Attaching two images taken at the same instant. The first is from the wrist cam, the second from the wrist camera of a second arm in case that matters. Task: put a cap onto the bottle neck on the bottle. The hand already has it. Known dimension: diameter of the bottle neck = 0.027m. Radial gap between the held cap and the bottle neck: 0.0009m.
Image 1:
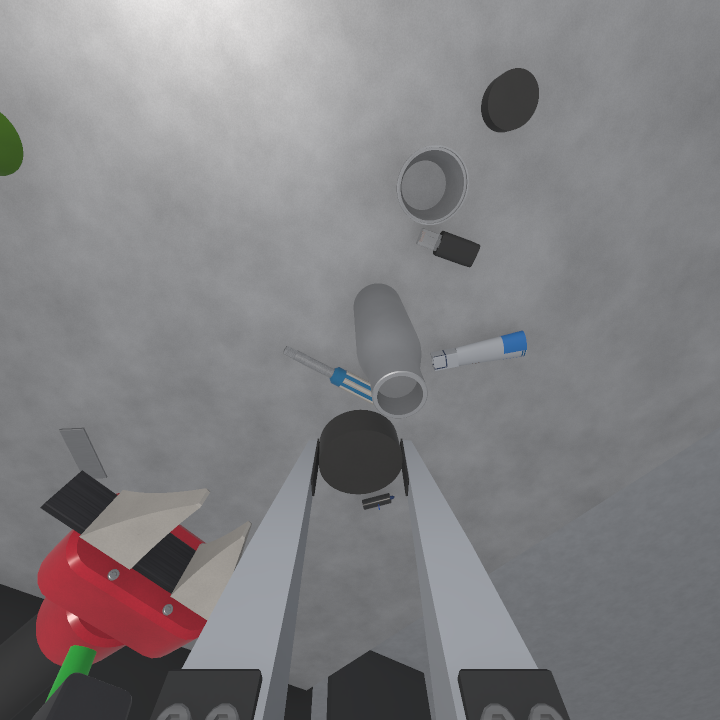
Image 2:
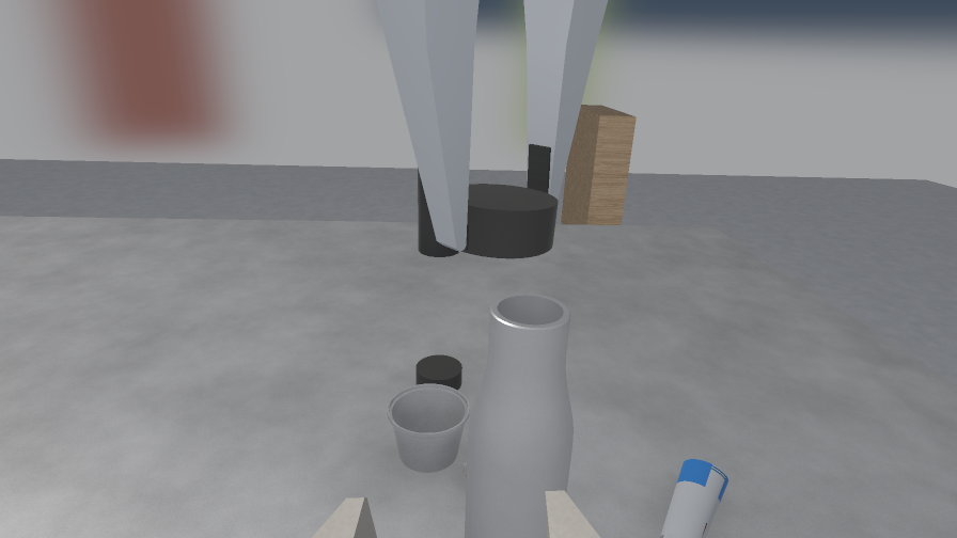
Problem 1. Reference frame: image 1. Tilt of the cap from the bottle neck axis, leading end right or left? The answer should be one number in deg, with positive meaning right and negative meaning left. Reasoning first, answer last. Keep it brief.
Leading end at (358, 441)
10 mm back along its center line: (360, 458)
If it were straight, that would be at (359, 458)
The difference has a component of 1.0 px right
At about 2.61 px/mm, that's 1.0 / 2.61 = 0.4 mm
Its tail end leans asin(0.4 / 10) = 2° that way, so its leading end points left
Answer: -2
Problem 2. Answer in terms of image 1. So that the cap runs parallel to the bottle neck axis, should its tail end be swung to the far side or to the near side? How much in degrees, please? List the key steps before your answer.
If it were straight, the cap would be seen about 40° from end-on
It's seen about 40° from end-on
Its tail end leans 40 - 40 = 0°
Answer: 0°
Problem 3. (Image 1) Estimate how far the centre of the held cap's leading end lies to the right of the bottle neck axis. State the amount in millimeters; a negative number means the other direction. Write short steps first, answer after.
Leading end at (358, 441), bottle neck at (400, 396)
Gap along the axis ≈ 29.7 mm
Pushed straight on, it lands at (356, 401)
Its miss has a component of 43.8 px left
Scale that way ≈ 2.08 px/mm
Offset = 43.8 / 2.08 = 21.1 mm
Answer: -21.1
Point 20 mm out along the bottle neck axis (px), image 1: (406, 421)
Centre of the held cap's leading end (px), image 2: (497, 240)
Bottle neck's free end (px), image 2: (530, 309)
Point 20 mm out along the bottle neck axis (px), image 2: (534, 253)
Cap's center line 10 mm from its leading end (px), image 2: (500, 206)
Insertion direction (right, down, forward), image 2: [-0.04, 0.93, 0.38]
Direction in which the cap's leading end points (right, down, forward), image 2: [-0.07, 0.93, 0.35]
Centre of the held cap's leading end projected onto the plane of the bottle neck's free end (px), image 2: (492, 331)
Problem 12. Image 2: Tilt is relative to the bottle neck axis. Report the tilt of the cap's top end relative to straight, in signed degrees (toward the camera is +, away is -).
-2°
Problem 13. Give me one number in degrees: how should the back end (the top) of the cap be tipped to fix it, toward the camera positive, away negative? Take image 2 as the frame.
+2°
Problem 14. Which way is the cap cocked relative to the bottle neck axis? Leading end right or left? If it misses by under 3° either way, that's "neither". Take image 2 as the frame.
neither
